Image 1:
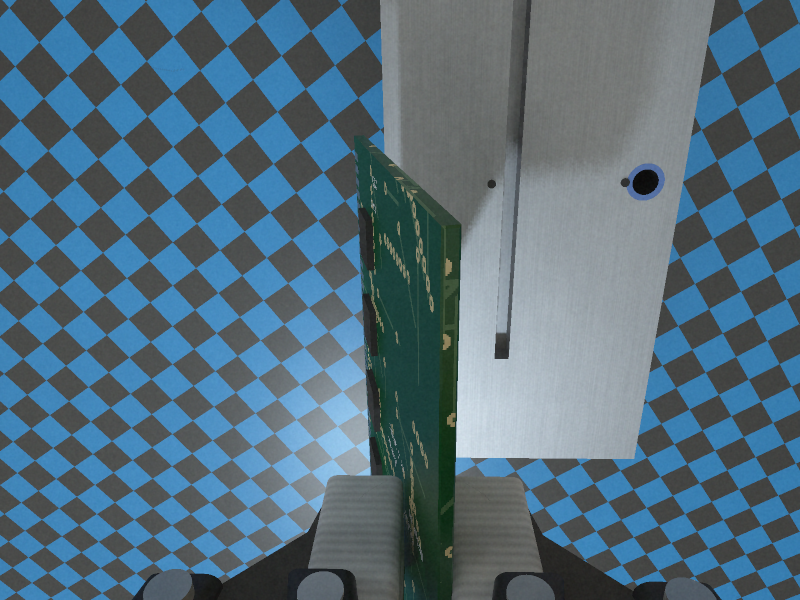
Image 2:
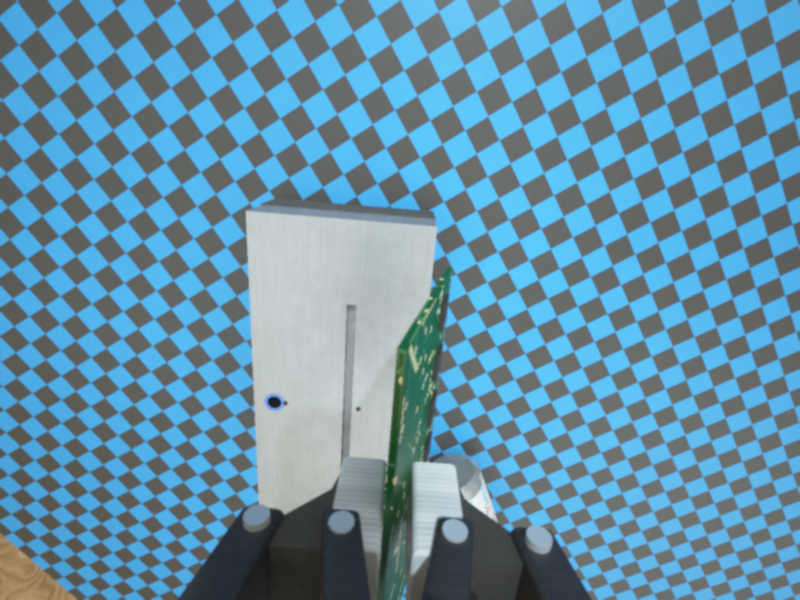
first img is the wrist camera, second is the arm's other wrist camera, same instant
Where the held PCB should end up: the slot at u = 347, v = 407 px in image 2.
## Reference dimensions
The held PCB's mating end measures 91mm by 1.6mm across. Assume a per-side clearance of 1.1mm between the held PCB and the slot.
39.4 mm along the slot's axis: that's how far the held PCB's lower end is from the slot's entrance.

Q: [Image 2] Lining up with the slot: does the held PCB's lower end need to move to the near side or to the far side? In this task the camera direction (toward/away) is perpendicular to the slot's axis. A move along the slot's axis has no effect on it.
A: Far side

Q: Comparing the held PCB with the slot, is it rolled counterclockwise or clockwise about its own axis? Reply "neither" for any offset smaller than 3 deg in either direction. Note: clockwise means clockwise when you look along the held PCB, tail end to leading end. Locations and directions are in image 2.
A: neither

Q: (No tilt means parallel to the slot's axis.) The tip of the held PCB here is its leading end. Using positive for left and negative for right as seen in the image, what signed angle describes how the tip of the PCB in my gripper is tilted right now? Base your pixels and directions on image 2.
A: -13°

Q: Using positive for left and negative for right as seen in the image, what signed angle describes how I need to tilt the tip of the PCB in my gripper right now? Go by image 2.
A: 13°
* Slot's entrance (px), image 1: (511, 183)
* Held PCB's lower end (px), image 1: (370, 379)
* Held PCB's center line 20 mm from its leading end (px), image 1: (388, 443)
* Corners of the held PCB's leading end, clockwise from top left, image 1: (354, 149), (364, 149), (381, 546), (374, 548)
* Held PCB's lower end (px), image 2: (432, 409)
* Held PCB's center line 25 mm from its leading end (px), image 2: (415, 462)
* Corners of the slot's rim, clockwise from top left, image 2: (346, 304), (356, 305), (347, 494), (339, 493)
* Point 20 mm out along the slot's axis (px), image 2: (339, 438)
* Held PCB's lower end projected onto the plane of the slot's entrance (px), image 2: (427, 351)
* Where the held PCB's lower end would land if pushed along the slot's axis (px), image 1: (383, 299)
